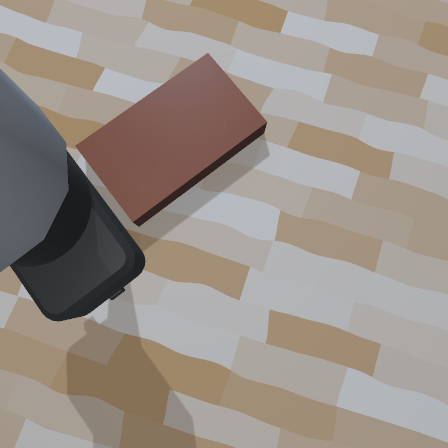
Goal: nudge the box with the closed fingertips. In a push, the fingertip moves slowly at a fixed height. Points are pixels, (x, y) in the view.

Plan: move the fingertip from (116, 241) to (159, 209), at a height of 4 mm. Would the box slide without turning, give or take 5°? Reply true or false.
false
